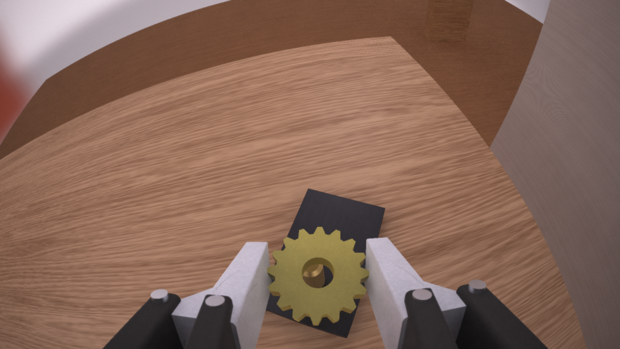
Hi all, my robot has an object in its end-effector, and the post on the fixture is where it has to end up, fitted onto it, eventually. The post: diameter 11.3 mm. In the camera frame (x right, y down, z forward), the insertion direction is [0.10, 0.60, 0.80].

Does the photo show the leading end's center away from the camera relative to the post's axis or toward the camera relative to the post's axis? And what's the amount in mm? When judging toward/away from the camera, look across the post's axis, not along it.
11 mm toward

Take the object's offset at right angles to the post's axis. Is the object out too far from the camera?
No

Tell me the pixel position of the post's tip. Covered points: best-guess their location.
[309, 263]

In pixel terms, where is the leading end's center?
[318, 278]

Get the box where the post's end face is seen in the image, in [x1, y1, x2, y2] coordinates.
[301, 255, 318, 272]

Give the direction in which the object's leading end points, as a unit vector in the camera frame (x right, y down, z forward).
[0.05, 0.60, 0.80]

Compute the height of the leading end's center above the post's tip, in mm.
12

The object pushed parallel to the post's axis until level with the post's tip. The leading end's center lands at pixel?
[319, 285]

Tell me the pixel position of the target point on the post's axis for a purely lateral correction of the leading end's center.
[307, 254]

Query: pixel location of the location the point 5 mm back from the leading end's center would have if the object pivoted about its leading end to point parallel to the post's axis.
[317, 274]

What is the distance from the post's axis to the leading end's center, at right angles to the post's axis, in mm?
11
